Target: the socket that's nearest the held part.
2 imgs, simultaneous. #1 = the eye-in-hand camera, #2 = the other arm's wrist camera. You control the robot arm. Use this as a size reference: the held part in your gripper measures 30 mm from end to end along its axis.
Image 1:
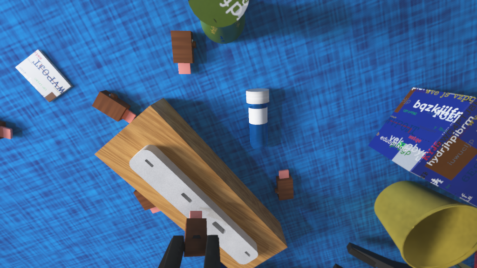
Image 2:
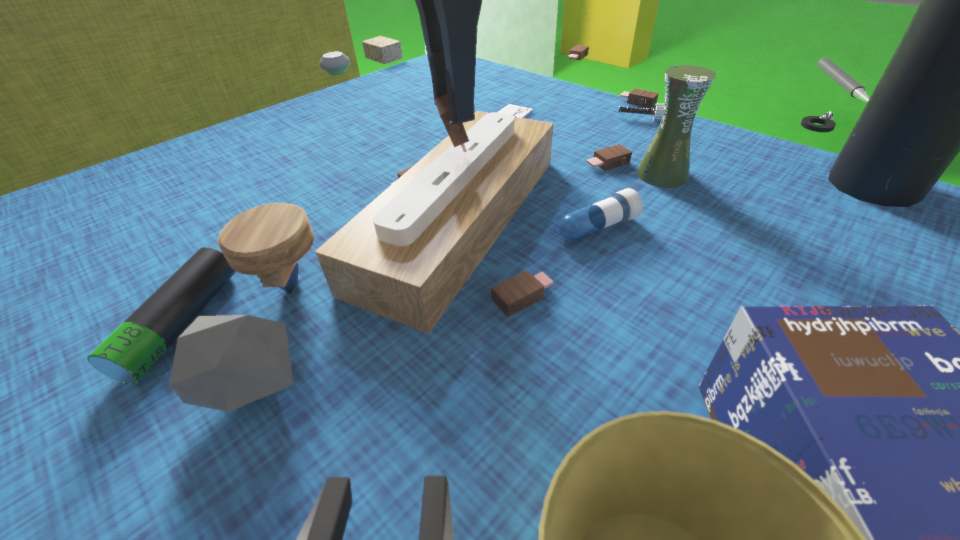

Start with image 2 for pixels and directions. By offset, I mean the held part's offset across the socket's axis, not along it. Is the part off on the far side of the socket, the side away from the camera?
No
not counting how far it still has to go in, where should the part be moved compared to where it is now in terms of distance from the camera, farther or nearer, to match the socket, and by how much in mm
farther, 10.0 mm
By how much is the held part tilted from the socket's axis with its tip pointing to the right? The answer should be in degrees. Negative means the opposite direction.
15
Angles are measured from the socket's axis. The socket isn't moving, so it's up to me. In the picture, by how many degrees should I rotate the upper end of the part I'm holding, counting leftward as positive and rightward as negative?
-15°
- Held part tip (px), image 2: (463, 147)
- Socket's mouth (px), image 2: (473, 146)
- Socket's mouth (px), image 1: (186, 197)
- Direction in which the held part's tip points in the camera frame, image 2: [0.30, 0.52, 0.80]
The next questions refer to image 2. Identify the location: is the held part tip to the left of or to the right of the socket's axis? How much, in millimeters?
5.5 mm left
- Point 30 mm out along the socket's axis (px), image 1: (177, 227)
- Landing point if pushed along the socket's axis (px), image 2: (464, 155)
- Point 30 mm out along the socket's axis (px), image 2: (470, 95)
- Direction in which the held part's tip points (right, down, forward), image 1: [-0.15, -0.63, 0.76]
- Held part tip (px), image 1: (195, 211)
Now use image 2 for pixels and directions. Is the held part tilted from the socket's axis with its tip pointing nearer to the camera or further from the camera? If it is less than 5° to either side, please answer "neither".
Further
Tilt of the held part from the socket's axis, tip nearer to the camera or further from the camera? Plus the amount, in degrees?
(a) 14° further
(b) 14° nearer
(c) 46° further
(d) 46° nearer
a
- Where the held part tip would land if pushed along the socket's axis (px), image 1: (196, 207)
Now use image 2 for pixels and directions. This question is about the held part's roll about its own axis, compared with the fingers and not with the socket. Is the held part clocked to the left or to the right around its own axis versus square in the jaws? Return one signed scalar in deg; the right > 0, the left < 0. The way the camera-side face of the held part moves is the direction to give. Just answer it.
-13
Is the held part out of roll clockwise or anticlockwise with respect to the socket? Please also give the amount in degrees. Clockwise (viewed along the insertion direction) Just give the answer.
38° anticlockwise
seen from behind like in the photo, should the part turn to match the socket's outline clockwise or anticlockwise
clockwise
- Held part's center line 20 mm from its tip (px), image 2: (451, 119)
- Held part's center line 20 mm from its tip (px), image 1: (195, 238)
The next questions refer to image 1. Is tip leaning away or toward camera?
toward
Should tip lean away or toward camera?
away
